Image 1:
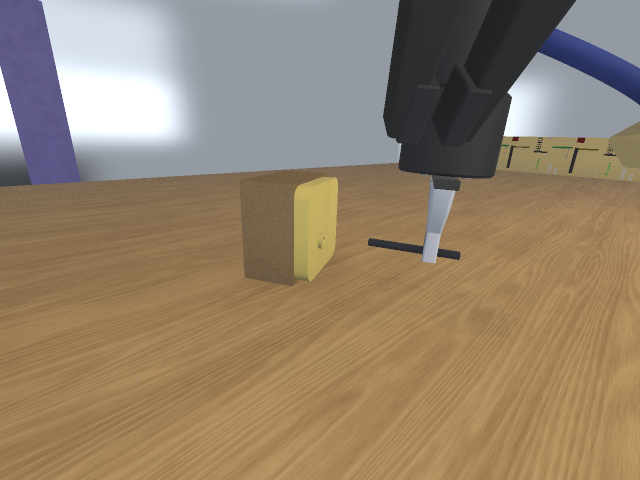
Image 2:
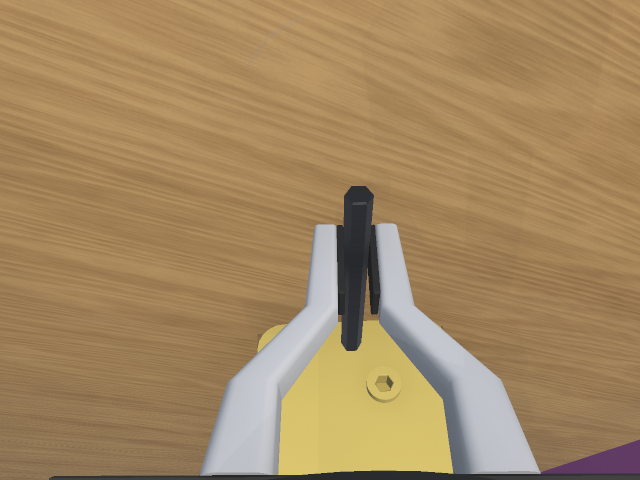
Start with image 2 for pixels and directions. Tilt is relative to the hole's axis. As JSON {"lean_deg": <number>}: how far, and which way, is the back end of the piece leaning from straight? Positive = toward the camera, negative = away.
{"lean_deg": -1.5}

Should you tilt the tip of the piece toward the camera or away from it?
away

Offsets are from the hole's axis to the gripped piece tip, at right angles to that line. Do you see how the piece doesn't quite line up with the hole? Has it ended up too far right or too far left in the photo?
It's ended up too far left.

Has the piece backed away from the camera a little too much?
No

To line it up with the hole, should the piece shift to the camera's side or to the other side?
the other side
